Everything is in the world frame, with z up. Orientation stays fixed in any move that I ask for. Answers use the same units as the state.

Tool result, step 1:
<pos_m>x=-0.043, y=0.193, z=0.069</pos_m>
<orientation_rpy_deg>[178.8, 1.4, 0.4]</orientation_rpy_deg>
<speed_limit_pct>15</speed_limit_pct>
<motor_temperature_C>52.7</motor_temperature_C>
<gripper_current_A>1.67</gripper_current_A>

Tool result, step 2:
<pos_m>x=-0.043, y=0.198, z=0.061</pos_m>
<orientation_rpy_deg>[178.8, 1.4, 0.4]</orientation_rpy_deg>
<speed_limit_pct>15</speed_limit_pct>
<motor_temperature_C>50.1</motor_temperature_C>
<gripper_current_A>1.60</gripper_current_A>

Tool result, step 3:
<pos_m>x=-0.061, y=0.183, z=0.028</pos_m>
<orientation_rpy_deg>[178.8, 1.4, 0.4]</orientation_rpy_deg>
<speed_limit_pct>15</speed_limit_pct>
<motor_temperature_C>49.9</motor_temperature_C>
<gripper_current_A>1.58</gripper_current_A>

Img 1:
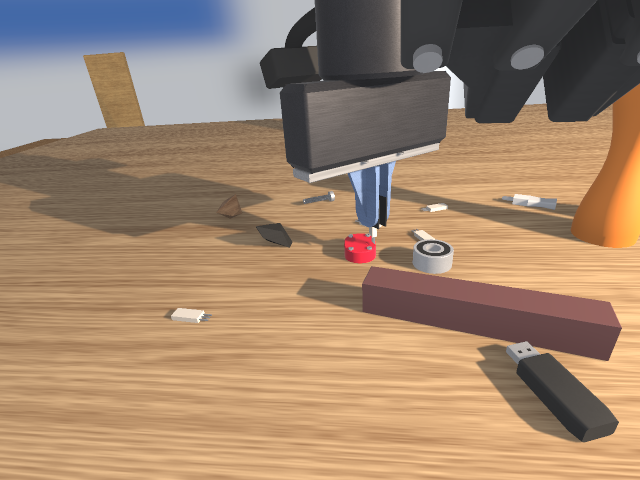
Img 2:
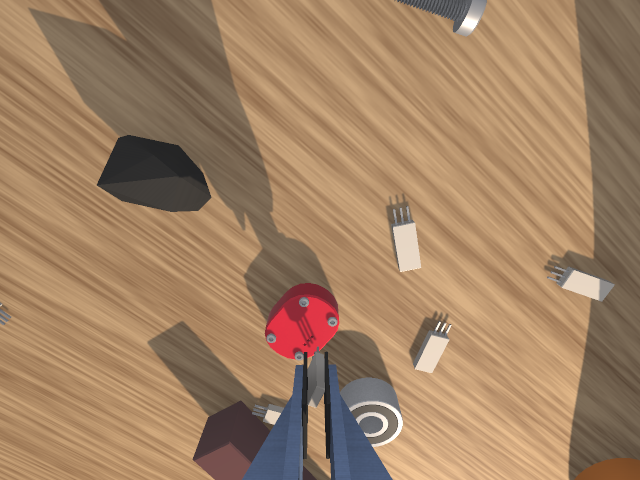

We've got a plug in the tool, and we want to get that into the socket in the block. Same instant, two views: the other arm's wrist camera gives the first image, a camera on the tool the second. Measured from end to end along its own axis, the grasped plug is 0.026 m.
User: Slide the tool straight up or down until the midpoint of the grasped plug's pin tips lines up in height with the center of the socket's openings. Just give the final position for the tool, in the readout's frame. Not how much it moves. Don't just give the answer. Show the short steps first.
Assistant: Now at x=-0.061, y=0.183, z=0.028
Move by x=0.000, y=0.000, z=-0.002
x: -0.061 + 0.000 = -0.061
y: 0.183 + 0.000 = 0.183
z: 0.028 - 0.002 = 0.026
Final answer: x=-0.061, y=0.183, z=0.026
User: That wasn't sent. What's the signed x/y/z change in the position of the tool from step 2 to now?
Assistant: x=-0.018, y=-0.015, z=-0.033
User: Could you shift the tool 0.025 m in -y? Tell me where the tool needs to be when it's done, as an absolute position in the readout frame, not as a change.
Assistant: x=-0.061, y=0.158, z=0.028
